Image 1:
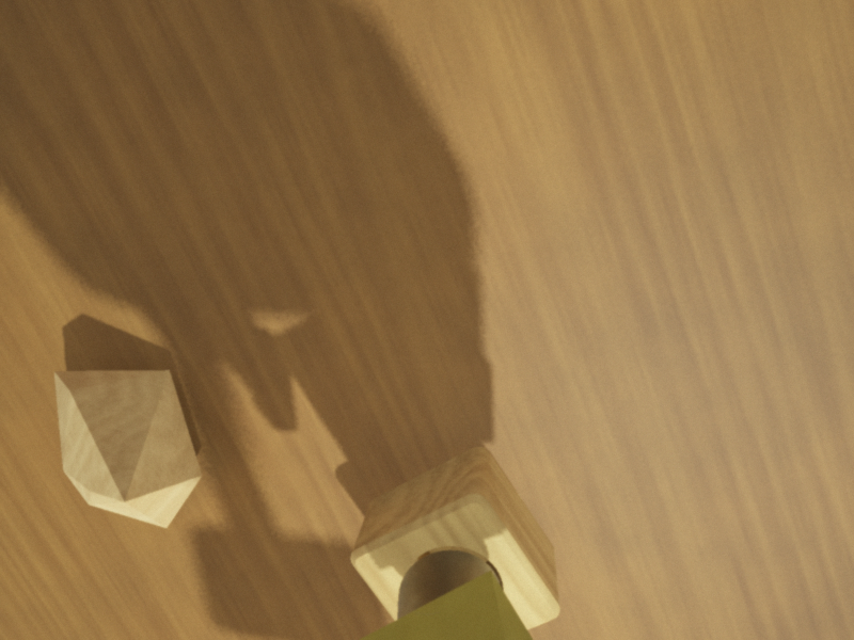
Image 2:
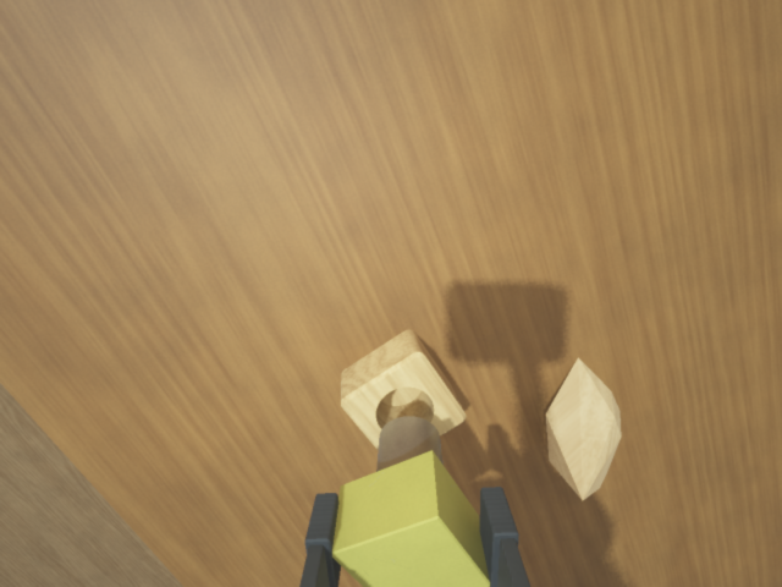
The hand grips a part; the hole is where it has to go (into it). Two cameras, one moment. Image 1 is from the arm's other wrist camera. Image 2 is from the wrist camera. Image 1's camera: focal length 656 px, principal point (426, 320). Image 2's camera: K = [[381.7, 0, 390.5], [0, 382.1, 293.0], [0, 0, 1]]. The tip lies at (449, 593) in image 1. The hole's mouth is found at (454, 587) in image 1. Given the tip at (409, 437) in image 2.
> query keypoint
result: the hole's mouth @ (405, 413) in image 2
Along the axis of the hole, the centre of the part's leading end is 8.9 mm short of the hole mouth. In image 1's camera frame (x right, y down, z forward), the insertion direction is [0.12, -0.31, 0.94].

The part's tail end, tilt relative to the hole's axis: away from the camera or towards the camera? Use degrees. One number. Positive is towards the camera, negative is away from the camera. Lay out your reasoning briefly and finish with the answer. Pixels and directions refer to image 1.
If it were straight, the part would be seen about 41° from end-on
It's seen about 33° from end-on
Its tail end leans 41 - 33 = 8° towards the camera, so its tip points away from the camera
So: 8

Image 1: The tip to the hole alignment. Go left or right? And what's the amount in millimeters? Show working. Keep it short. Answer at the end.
Tip at (449, 593), hole at (454, 587)
Gap along the axis ≈ 8.9 mm
Pushed straight in, it lands at (452, 569)
Its miss has a component of 3.9 px left
Scale that way ≈ 3.86 px/mm
Offset = 3.9 / 3.86 = 1.0 mm
So: Right, 1.0 mm

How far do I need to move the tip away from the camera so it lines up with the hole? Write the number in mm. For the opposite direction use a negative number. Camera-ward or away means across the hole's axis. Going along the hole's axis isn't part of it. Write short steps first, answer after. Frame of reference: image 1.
Image 1: tip at (449, 593), hole at (454, 587)
Image 2: tip at (409, 437), hole at (405, 413)
Let g be the gap along the axis, d the offset away from image 1's camera, and s the offset to the right in image 1
s ≈ -1.0 mm
In image 1 it looks 1.6 mm out along the axis: 0.65 g + 0.76 d = 1.6
In image 2 it looks 9.7 mm out along the axis: 0.59 g - 0.77 d - 0.25 s = 9.7
Solving: g = 8.9 mm, d = -5.5 mm
So: 5.5

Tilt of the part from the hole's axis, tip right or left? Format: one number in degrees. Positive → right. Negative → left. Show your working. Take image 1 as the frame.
Tip at (449, 593)
10 mm back along its center line: (451, 619)
If it were straight, that would be at (445, 624)
The difference has a component of 5.5 px right
At about 4.34 px/mm, that's 5.5 / 4.34 = 1.3 mm
Its tail end leans asin(1.3 / 10) = 7° that way, so its tip points left
So: -7
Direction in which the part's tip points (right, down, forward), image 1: [-0.02, -0.18, 0.98]
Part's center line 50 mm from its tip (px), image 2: (411, 564)
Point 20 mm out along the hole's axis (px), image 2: (412, 444)
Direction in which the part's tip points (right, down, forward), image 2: [0.03, -0.42, 0.91]
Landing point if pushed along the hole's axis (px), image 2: (406, 423)

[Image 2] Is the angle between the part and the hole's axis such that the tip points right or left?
Right
